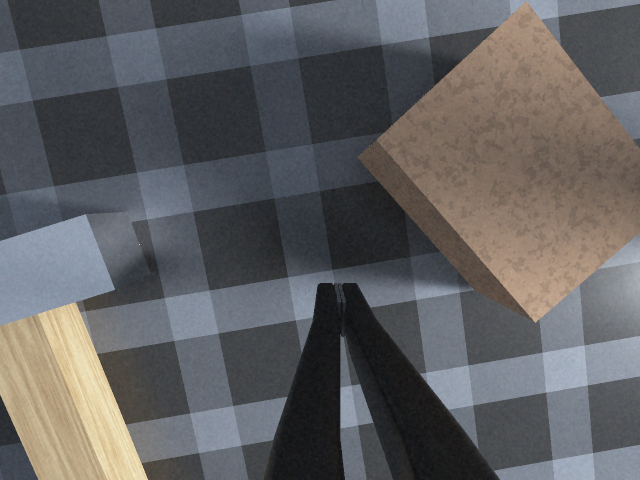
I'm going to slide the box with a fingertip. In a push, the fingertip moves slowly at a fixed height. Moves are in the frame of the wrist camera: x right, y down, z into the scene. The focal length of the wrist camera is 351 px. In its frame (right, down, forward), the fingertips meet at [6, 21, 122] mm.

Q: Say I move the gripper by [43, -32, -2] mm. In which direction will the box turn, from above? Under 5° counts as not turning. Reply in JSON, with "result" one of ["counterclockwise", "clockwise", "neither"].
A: {"result": "neither"}
